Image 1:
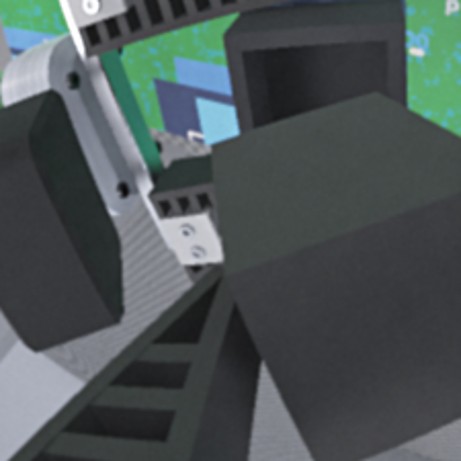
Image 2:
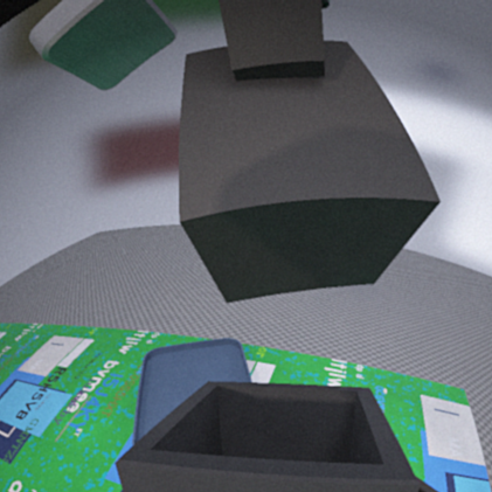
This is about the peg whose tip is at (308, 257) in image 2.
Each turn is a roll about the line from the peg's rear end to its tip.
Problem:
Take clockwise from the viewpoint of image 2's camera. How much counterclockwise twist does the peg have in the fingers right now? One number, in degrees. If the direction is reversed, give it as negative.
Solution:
-10
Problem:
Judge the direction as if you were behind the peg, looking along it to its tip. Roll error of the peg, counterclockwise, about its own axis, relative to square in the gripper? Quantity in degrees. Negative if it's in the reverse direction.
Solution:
10
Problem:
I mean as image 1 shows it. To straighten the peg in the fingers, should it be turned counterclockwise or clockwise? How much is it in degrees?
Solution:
clockwise, 10°
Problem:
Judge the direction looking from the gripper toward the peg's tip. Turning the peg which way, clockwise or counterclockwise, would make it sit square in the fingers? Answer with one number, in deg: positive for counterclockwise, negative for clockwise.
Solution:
-10
